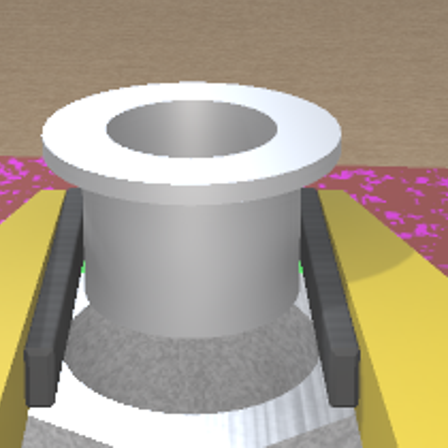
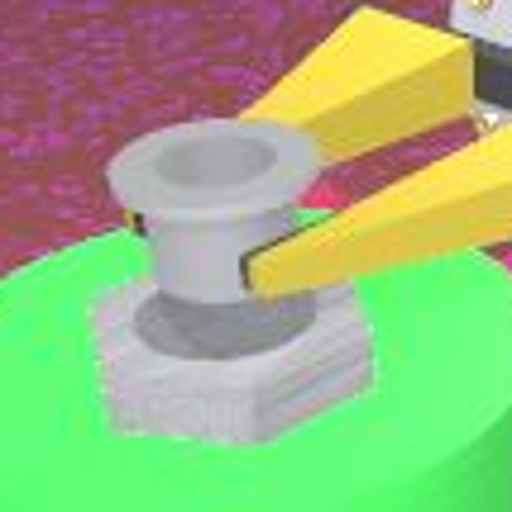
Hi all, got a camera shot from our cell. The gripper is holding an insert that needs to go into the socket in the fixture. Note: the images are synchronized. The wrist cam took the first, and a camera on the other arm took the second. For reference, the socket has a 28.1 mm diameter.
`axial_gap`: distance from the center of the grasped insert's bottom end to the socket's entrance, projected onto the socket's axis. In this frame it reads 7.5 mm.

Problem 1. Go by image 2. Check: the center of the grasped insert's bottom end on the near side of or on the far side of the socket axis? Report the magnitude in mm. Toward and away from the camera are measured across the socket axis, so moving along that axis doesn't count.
far side, 1.1 mm
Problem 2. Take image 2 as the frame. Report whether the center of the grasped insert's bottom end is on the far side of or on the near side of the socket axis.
far side
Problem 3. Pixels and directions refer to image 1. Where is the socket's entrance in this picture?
(191, 339)
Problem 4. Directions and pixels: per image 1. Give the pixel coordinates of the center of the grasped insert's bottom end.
(192, 282)
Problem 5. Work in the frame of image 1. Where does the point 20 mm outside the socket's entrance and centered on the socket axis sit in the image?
(191, 164)
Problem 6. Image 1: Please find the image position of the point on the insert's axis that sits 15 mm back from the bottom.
(191, 148)
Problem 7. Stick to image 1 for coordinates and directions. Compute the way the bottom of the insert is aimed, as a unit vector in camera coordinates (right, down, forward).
[0.00, 0.98, 0.18]
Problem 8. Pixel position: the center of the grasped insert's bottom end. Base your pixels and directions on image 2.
(229, 265)
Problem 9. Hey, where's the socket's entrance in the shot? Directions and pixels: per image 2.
(226, 313)
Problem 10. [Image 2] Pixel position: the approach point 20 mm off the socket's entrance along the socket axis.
(209, 194)
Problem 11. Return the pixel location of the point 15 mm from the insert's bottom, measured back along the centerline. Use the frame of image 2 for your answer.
(216, 175)
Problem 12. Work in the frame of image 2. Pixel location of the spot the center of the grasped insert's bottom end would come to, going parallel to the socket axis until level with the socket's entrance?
(234, 308)
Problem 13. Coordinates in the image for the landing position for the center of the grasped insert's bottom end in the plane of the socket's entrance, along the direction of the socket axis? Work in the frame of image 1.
(192, 347)
